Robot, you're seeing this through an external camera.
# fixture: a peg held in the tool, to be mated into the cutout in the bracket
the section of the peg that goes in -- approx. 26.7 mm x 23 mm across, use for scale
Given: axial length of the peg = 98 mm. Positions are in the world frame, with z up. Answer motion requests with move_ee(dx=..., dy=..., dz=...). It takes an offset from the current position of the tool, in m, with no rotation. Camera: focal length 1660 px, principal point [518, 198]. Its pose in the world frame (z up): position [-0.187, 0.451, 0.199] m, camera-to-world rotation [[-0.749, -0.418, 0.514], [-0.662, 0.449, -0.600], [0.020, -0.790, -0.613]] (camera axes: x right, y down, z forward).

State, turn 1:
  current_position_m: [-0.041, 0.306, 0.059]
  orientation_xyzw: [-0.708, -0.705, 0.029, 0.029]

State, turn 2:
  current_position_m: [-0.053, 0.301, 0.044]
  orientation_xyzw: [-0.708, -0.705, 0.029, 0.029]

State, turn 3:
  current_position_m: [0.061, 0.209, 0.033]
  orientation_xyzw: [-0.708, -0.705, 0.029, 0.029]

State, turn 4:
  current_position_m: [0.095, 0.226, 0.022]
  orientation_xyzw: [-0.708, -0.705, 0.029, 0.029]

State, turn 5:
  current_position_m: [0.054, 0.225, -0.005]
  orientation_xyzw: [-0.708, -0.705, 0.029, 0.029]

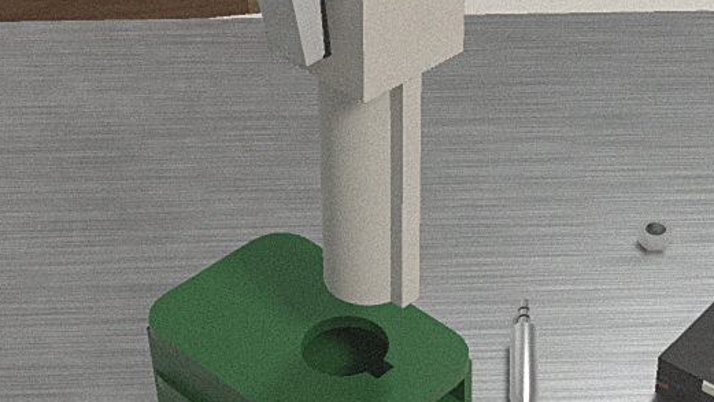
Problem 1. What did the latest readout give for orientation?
[-0.708, -0.705, 0.029, 0.029]
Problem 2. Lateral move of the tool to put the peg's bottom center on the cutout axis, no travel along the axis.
move_ee(dx=0.002, dy=0.008, dz=0.000)
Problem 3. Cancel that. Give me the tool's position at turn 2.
[-0.053, 0.301, 0.044]
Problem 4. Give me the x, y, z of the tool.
[0.054, 0.225, -0.005]
